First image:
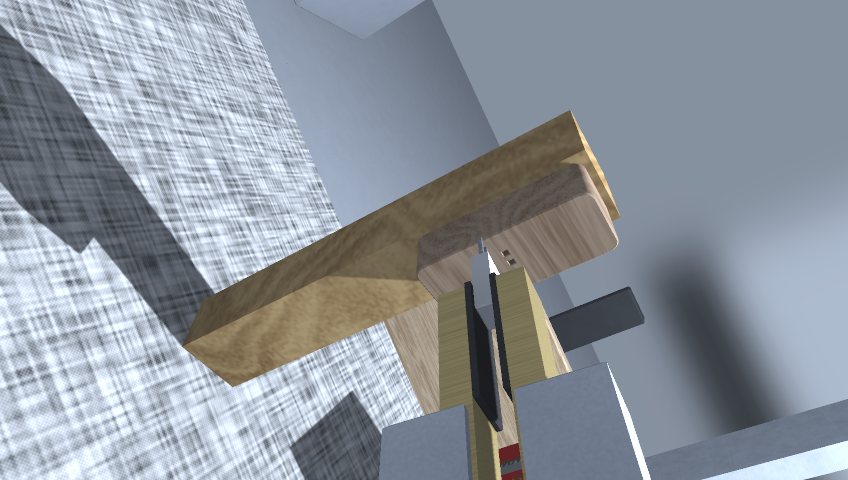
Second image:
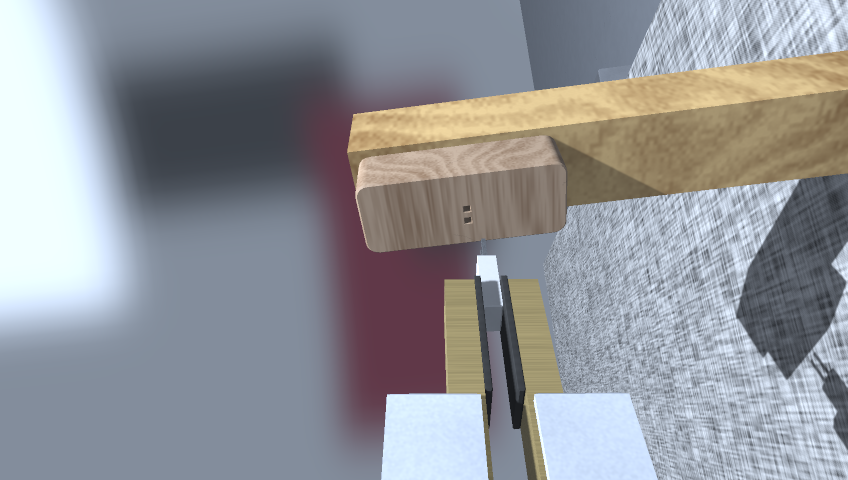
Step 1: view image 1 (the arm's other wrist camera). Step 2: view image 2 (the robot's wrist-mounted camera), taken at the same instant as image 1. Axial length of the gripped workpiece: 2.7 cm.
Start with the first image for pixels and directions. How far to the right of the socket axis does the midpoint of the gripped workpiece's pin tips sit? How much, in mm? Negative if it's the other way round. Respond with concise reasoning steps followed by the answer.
Tip at (482, 243), socket at (508, 257)
Gap along the axis ≈ 1.6 mm
Pushed straight in, it lands at (482, 239)
Its miss has a component of 24.6 px left
Scale that way ≈ 3.85 px/mm
Offset = 24.6 / 3.85 = 6.4 mm
Answer: -6.4

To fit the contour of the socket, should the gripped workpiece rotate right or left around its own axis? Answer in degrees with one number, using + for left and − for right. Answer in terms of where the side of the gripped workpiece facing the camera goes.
7

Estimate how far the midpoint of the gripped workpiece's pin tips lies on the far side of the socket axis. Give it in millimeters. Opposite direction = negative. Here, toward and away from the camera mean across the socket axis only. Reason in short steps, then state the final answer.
The first image: tip at (482, 243), socket at (508, 257)
The second image: tip at (482, 245), socket at (467, 214)
Let g be the gap along the axis, d the offset away from the first image's camera, and s the offset to the right in the first image
s ≈ -6.4 mm
In the first image it looks -4.5 mm out along the axis: 0.64 g + 0.77 d + 0.02 s = -4.5
In the second image it looks 8.4 mm out along the axis: 0.57 g - 0.74 d - 0.35 s = 8.4
Solving: g = 1.7 mm, d = -7.1 mm
Answer: -7.1

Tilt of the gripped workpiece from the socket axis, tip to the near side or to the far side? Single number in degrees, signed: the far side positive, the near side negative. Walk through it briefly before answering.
Tip at (482, 243)
20 mm back along its center line: (488, 296)
If it were straight, that would be at (486, 297)
The difference has a component of 0.8 px to the near side
At about 3.18 px/mm, that's 0.8 / 3.18 = 0.3 mm
Its tail end leans asin(0.3 / 20) = 1° that way, so its tip points to the far side
Answer: 1
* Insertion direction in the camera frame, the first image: [0.03, -0.61, 0.79]
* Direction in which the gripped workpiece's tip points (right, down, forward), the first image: [0.00, -0.60, 0.80]
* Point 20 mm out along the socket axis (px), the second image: (474, 265)
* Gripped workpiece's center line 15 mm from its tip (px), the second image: (487, 284)
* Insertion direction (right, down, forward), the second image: [-0.02, -0.60, 0.80]
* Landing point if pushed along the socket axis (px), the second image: (482, 241)
